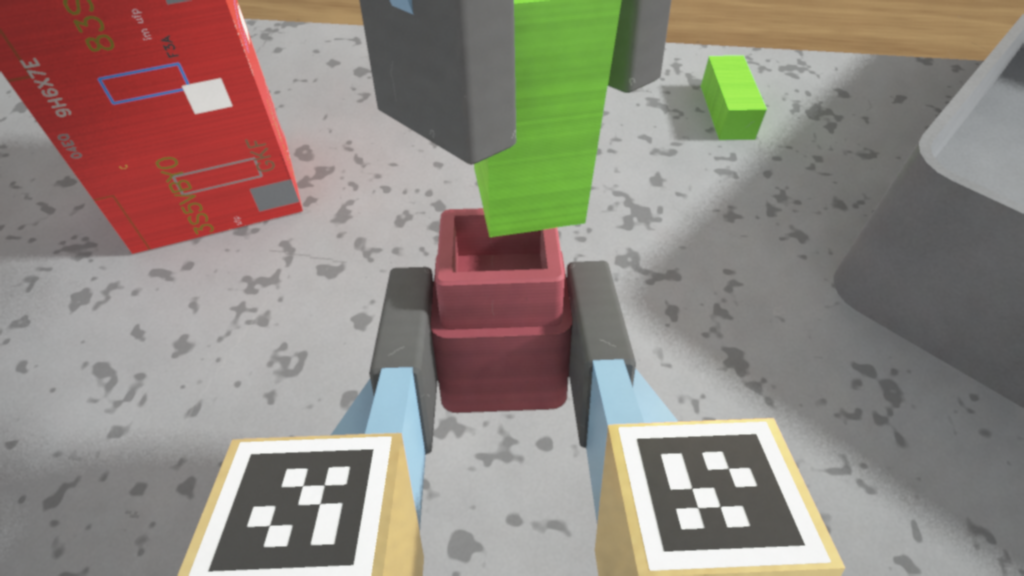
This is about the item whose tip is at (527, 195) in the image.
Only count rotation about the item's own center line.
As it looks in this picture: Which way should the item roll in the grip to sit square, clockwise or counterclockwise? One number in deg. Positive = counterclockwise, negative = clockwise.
30

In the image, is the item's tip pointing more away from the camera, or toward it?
Away

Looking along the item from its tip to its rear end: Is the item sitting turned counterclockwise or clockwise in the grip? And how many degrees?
30° counterclockwise

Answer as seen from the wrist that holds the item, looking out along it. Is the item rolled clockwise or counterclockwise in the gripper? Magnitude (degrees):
30° clockwise

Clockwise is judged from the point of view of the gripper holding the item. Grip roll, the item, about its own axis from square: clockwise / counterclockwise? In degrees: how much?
30° clockwise
